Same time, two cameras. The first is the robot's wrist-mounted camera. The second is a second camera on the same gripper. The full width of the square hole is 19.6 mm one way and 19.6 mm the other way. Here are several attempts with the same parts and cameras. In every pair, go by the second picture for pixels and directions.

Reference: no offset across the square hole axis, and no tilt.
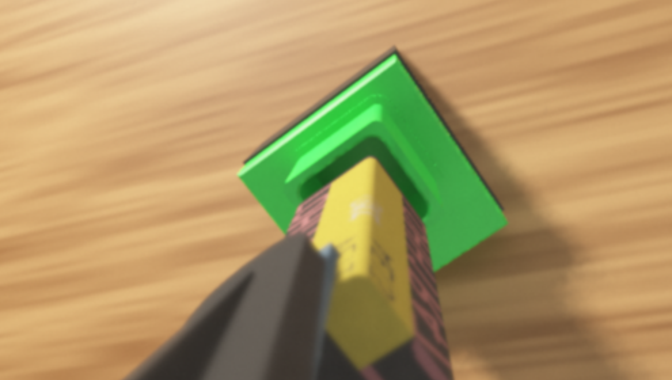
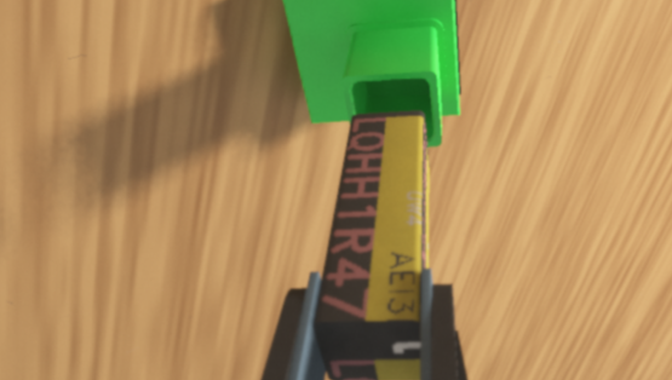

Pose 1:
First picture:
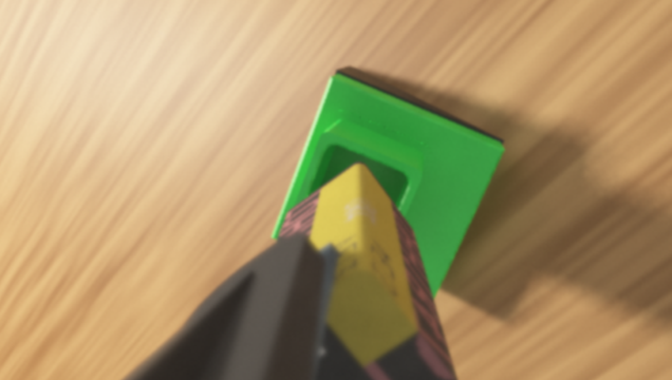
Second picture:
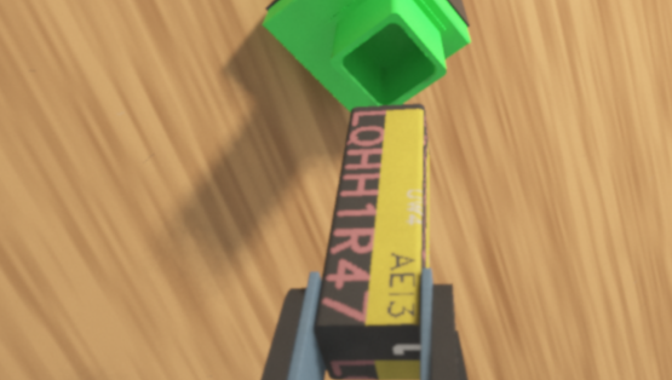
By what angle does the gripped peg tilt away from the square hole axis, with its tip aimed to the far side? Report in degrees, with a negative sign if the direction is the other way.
-6

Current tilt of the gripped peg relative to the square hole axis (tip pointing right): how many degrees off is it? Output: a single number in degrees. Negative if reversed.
4

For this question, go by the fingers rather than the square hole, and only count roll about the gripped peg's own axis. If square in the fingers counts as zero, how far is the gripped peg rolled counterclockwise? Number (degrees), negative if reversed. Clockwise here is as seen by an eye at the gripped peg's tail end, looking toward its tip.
0
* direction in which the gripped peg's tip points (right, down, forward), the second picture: [0.05, -0.62, 0.79]
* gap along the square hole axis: 27.1 mm

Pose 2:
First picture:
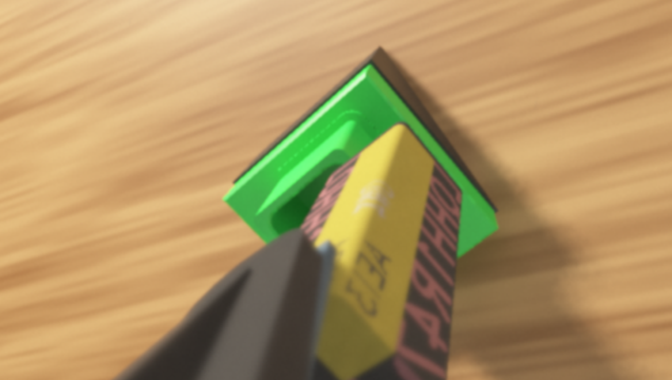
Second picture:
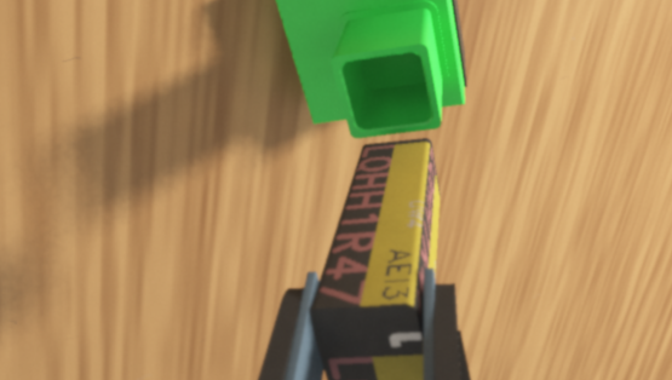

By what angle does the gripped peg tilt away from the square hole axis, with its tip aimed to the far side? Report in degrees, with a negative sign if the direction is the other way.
5

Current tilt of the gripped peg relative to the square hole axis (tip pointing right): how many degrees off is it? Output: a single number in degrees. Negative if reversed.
2

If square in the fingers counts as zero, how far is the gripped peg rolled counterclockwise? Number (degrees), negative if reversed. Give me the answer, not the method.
4
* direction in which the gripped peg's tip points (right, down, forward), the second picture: [0.10, -0.41, 0.91]
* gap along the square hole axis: 9.2 mm
